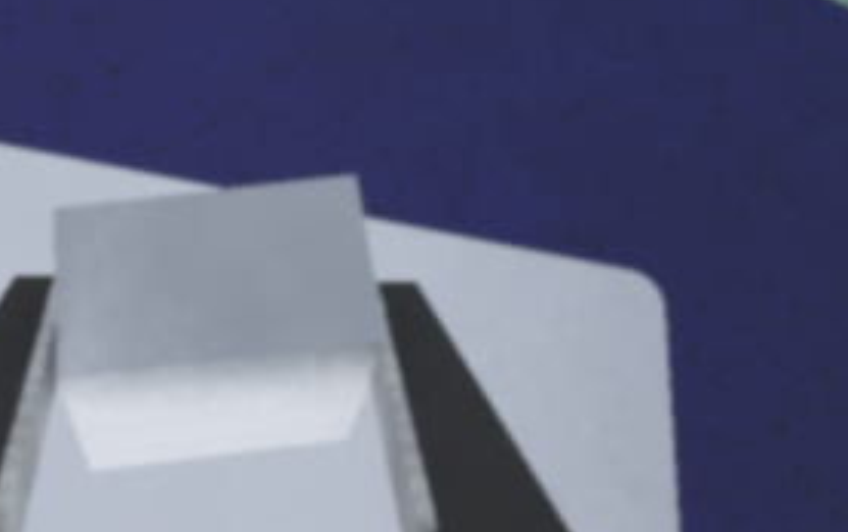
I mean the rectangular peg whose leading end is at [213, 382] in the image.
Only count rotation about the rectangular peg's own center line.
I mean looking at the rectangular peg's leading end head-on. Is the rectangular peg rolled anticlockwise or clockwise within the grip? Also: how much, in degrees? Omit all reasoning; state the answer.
clockwise, 7 deg
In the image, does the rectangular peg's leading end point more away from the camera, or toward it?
away
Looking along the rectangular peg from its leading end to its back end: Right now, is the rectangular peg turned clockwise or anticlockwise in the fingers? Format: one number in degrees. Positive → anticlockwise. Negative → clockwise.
-7
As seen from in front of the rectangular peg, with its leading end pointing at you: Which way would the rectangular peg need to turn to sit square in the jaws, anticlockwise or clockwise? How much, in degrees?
anticlockwise, 7 deg
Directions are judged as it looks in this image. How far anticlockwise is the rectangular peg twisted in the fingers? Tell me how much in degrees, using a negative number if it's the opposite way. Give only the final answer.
+7
